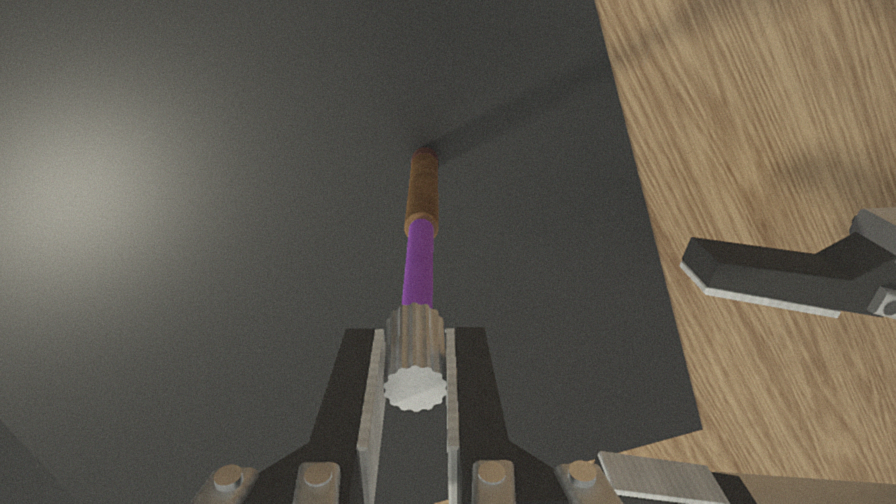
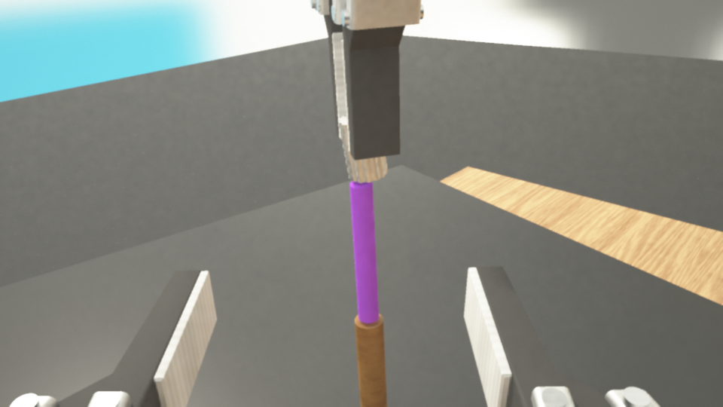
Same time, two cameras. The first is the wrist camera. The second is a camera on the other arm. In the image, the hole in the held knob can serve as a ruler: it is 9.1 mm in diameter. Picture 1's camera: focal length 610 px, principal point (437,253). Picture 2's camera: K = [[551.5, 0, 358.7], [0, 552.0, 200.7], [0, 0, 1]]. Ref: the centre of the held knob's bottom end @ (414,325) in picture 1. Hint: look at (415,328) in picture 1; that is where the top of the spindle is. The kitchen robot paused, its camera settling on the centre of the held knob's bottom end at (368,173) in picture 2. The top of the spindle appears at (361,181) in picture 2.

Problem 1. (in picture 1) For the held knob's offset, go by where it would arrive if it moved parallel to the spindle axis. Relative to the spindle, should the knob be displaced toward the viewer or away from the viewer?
Away from the viewer
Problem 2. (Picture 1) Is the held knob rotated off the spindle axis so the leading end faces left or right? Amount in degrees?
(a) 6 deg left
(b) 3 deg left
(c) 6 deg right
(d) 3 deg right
b
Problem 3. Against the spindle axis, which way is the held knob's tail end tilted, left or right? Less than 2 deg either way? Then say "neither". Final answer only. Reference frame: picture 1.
right
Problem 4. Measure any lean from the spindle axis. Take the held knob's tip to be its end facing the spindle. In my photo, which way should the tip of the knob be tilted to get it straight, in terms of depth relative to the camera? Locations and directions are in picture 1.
Away from the camera
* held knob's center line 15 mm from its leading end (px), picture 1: (415,365)
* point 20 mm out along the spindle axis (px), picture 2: (358,131)
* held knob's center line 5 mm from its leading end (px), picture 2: (366,161)
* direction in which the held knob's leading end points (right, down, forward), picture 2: [0.16, 0.87, 0.47]
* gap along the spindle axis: 3 mm
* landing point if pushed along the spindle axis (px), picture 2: (368,180)
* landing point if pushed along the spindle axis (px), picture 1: (415,319)
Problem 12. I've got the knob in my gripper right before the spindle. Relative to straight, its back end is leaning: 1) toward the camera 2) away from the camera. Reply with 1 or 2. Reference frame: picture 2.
1
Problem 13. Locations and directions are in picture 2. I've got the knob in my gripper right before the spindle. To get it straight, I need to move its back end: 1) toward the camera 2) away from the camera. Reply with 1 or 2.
2
